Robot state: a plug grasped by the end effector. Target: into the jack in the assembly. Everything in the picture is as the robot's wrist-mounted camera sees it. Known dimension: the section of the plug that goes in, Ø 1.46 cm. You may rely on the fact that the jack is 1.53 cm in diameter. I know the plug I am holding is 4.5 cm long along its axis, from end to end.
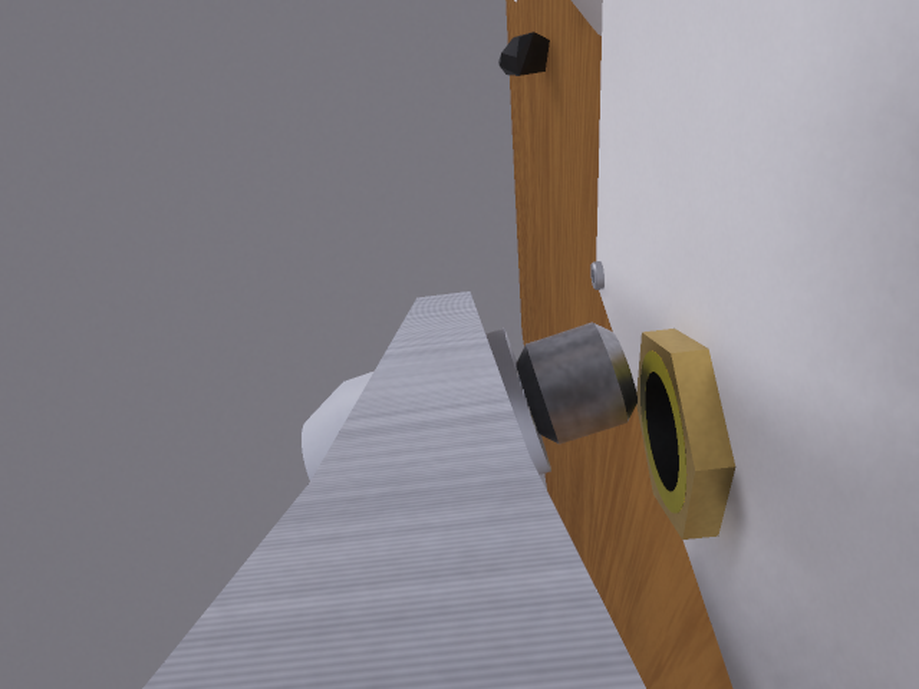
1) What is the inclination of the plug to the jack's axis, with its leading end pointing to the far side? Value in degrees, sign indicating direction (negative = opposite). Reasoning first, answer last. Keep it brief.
If it were straight, the plug would be seen about 79° from end-on
It's seen about 83° from end-on
Its rear end leans 83 - 79 = 4° to the far side, so its leading end points to the near side
Answer: -4
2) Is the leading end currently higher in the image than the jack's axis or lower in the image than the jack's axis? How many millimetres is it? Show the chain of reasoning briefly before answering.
Leading end at x=624, y=367, jack at x=661, y=430
Gap along the axis ≈ 2.4 mm
Pushed straight in, it lands at x=641, y=365
Its miss has a component of 67.2 px toward the top of the picture
Scale that way ≈ 7.59 px/mm
Offset = 67.2 / 7.59 = 8.9 mm
Answer: 8.9 mm higher
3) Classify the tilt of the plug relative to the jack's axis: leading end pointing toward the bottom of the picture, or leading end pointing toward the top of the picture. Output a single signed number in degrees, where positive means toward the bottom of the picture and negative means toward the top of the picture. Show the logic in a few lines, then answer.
Leading end at x=624, y=367
10 mm back along its center line: x=554, y=389
If it were straight, that would be at x=551, y=375
The difference has a component of 14.2 px toward the bottom of the picture
At about 7.23 px/mm, that's 14.2 / 7.23 = 2.0 mm
Its rear end leans asin(2.0 / 10) = 12° that way, so its leading end points toward the top of the picture
Answer: -12
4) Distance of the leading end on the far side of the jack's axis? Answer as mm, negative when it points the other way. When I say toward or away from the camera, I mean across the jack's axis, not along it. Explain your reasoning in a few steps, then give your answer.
Leading end at x=624, y=367, jack at x=661, y=430
Gap along the axis ≈ 2.4 mm
Pushed straight in, it lands at x=641, y=365
Its miss has a component of 10.0 px to the far side
Scale that way ≈ 1.74 px/mm
Offset = 10.0 / 1.74 = 5.7 mm
Answer: 5.7
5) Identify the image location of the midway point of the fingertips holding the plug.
x=458, y=404
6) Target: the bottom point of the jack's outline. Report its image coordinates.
x=669, y=491
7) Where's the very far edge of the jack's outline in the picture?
x=647, y=429
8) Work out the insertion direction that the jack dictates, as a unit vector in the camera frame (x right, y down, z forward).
[0.99, -0.12, -0.04]
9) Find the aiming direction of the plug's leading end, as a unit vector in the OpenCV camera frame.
[0.94, -0.32, -0.10]
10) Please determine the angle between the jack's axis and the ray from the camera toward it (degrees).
77
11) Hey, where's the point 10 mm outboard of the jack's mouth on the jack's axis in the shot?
x=582, y=439
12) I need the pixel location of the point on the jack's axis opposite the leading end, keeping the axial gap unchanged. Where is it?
x=642, y=432
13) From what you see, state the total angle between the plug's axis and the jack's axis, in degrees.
12
